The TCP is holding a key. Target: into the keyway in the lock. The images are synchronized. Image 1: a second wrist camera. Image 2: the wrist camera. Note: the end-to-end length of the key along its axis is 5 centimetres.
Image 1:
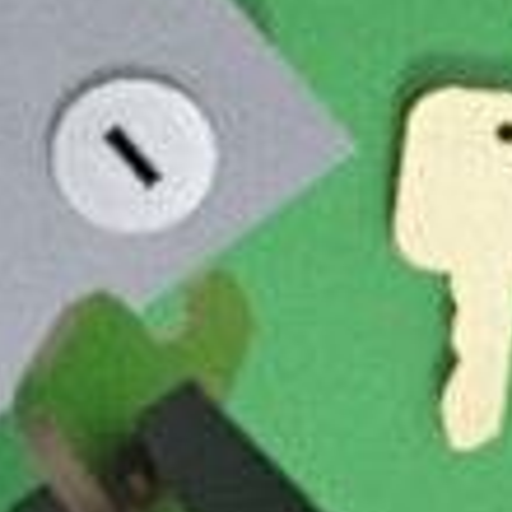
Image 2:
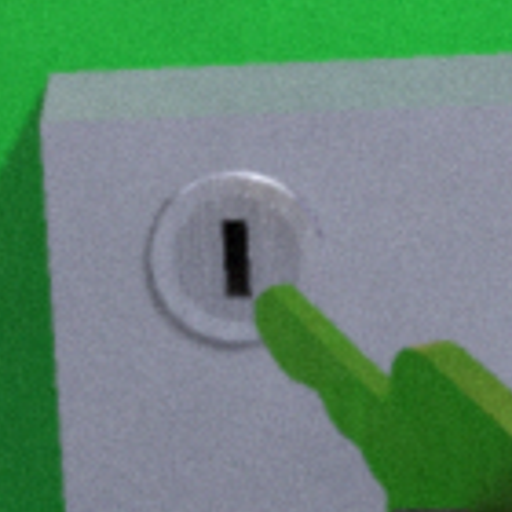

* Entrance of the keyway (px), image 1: (132, 156)
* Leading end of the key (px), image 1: (224, 281)
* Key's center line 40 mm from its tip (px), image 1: (143, 475)
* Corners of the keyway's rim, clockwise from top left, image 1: (99, 135), (118, 121), (166, 177), (147, 191)
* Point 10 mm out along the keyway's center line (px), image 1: (152, 181)
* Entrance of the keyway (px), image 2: (236, 258)
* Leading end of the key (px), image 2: (264, 310)
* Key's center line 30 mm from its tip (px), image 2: (437, 487)
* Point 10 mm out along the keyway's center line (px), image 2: (242, 285)
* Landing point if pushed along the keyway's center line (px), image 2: (242, 220)
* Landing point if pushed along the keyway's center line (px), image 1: (149, 188)
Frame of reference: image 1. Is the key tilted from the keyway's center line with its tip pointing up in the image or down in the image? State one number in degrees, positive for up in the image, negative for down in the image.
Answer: 5.6
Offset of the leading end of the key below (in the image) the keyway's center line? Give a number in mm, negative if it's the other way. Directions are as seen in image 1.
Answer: 3.9
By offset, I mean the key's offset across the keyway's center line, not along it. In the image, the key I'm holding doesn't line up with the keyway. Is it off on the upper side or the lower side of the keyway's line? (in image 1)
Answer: lower
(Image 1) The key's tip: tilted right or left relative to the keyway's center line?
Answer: Right
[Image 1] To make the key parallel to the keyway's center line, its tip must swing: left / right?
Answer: Left
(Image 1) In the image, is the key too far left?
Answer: No
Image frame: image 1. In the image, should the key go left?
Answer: Yes
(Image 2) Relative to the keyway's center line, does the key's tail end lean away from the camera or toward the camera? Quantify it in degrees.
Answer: Away, 15.5 deg
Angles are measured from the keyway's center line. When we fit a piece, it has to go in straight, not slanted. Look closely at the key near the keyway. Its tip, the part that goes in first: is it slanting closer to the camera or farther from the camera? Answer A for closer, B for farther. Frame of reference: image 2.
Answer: A
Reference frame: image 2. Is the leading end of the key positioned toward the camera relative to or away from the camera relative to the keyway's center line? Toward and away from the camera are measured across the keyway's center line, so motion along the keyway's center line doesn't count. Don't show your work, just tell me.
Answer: Toward
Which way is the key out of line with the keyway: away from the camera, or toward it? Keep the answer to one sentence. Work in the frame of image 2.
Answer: It is out of line toward the camera.
